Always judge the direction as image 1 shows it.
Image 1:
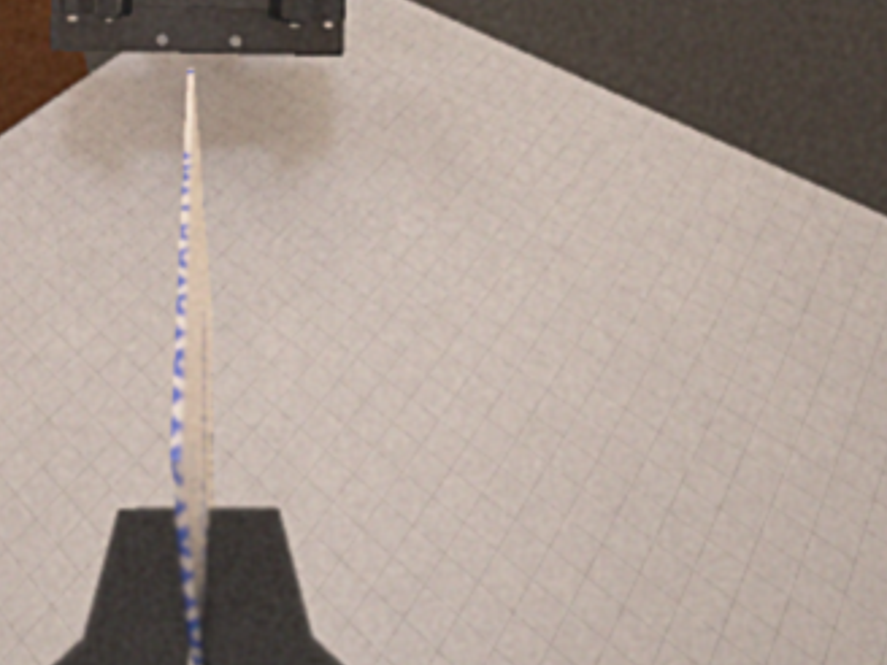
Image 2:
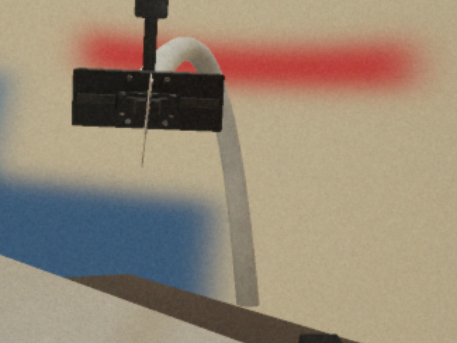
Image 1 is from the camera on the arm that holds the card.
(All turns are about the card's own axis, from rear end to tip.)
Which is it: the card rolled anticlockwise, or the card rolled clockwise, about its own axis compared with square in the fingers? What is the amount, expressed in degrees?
anticlockwise, 4°
